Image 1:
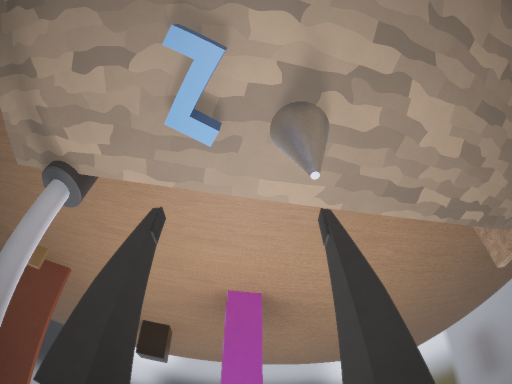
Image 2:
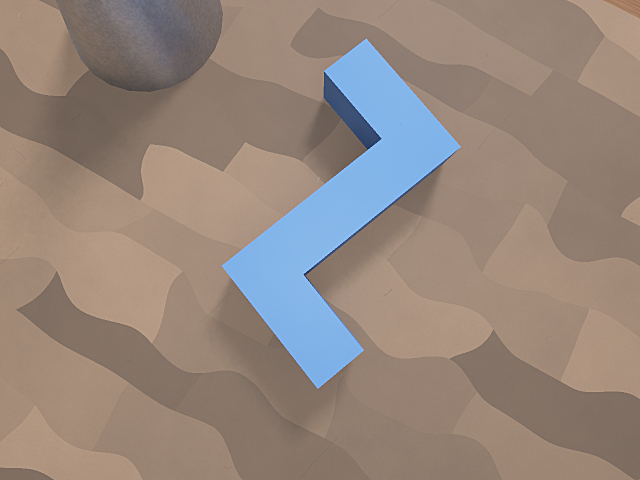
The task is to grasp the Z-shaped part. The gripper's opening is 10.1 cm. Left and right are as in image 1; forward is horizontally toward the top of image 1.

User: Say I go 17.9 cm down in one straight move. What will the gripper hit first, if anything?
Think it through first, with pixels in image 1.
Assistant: Path of the gripper's tip: [240, 213] to [248, 111]
Height above the table: 16.5 cm to -1.4 cm
After 10.0 cm, a finger hits the steel cone at [304, 147].
Answer: The steel cone
